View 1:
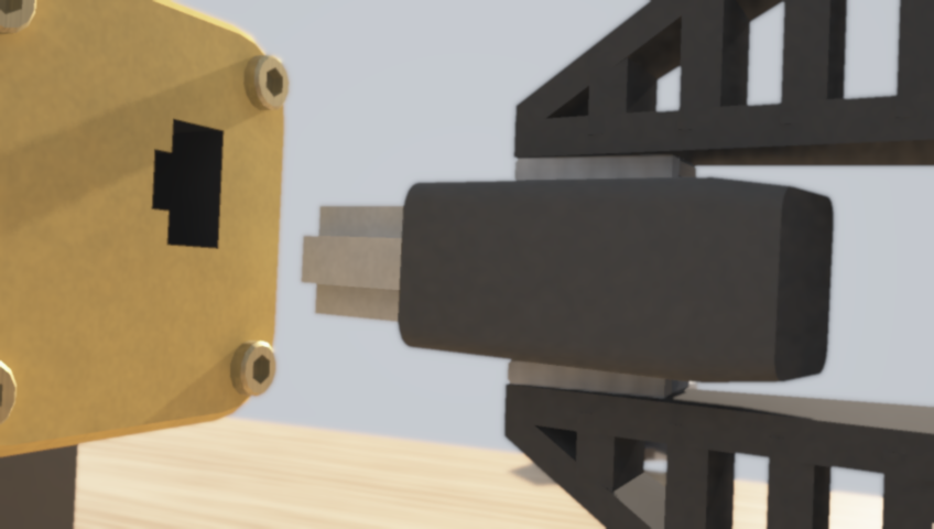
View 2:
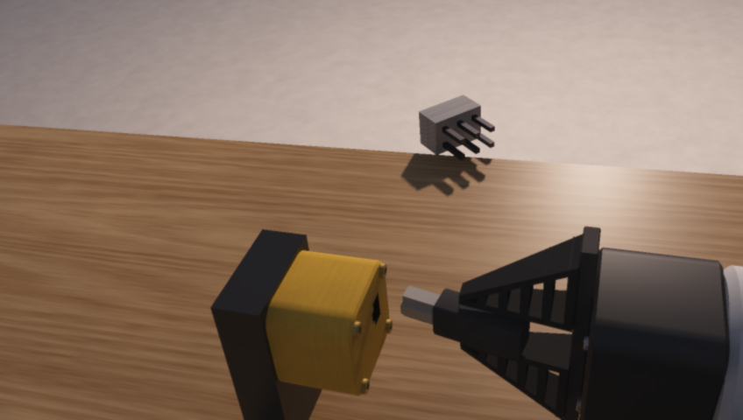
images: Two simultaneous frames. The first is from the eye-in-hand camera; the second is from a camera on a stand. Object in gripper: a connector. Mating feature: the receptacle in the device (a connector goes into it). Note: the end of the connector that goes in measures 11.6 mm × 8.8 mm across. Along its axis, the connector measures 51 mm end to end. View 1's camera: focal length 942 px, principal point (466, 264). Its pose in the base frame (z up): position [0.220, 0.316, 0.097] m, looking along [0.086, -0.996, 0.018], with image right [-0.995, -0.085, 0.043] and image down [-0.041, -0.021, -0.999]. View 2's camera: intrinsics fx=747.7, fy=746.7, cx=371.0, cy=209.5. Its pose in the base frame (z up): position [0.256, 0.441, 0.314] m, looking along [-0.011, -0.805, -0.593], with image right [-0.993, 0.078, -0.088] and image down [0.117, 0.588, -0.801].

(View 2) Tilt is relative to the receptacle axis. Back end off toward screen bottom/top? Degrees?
Toward screen bottom, 8.3°

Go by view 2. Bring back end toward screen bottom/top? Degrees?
Toward screen top, 8.3°

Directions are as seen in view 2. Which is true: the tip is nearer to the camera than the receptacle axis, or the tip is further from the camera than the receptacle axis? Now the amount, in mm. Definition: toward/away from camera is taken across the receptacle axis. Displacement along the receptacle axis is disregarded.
further, 15 mm

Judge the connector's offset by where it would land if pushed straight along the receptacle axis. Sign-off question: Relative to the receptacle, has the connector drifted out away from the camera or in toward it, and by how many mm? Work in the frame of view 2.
Out away from the camera, 15 mm

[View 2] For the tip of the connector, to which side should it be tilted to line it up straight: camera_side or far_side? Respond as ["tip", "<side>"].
["tip", "camera_side"]

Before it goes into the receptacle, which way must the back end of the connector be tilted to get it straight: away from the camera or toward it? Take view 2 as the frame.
The back end must be tilted 7.0° away from the camera.
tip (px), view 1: (337, 260)
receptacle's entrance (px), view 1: (196, 185)
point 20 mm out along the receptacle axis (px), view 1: (364, 184)
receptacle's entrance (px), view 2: (376, 309)
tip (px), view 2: (406, 300)
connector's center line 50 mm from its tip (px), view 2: (522, 336)
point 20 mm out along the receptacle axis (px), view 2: (425, 316)
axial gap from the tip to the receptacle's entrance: 8 mm
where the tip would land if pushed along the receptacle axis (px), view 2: (387, 297)
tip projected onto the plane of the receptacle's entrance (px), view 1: (279, 258)
